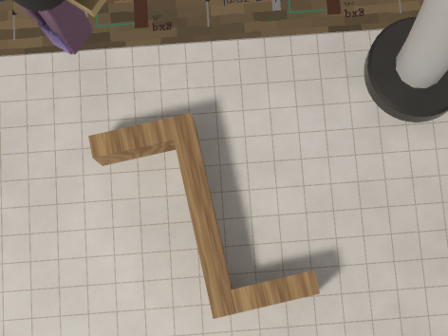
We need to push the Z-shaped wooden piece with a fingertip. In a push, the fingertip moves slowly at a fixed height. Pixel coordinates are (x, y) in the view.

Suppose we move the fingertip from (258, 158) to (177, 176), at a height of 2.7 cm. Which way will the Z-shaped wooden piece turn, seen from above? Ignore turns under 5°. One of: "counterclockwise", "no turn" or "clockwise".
counterclockwise
